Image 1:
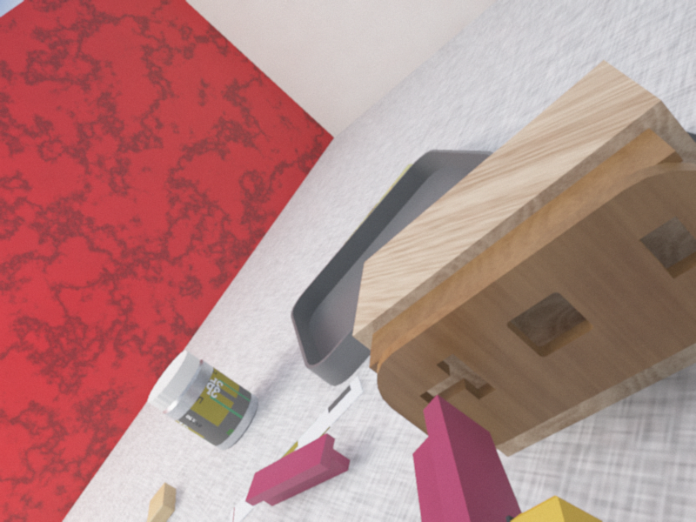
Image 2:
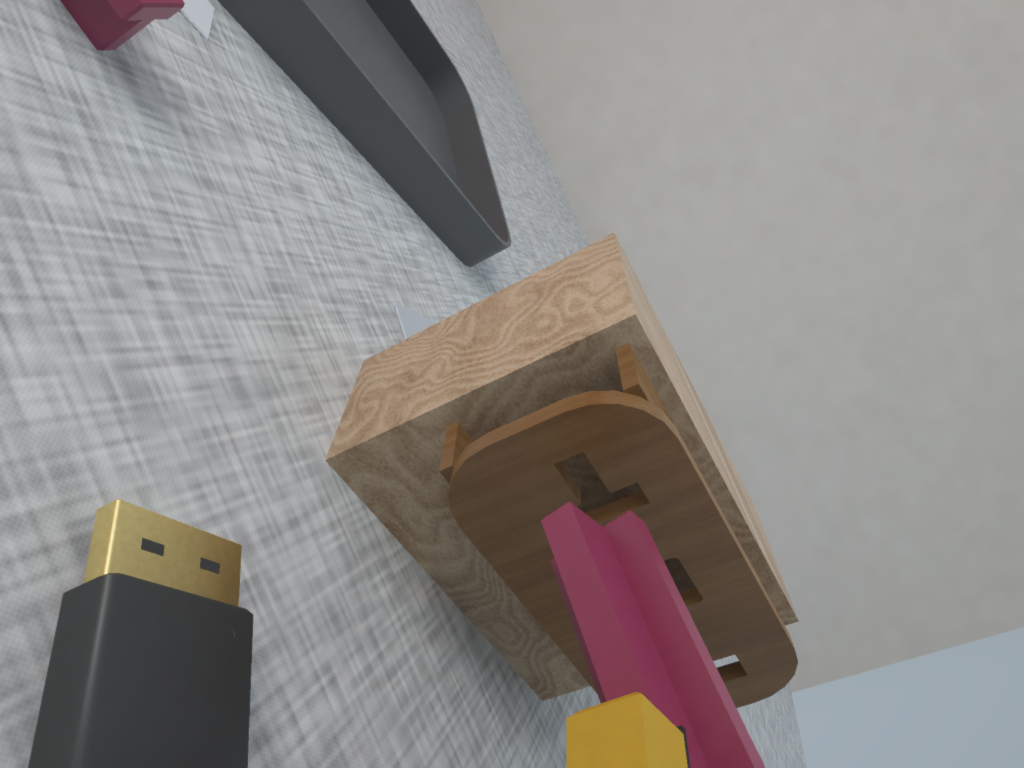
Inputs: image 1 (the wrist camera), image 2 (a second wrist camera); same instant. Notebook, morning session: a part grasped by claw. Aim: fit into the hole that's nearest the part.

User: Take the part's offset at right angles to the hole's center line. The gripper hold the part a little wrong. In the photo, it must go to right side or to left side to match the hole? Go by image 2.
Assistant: Right side

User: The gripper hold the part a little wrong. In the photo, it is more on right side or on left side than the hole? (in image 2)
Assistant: Left side

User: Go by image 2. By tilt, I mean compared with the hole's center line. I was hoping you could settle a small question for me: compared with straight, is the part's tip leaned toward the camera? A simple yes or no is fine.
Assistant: Yes

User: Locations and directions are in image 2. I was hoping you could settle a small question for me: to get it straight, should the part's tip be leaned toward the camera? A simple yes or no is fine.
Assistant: No

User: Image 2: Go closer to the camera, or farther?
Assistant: Farther.

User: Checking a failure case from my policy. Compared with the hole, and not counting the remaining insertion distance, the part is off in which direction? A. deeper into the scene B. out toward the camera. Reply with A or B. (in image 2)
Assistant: B

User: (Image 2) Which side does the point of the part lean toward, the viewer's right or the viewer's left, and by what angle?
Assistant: The viewer's left, 15°

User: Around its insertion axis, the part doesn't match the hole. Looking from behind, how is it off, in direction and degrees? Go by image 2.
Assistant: Counter-clockwise by 7°

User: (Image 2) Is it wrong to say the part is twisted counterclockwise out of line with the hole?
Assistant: No

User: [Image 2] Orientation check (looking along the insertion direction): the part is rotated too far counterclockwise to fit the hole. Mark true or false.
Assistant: True
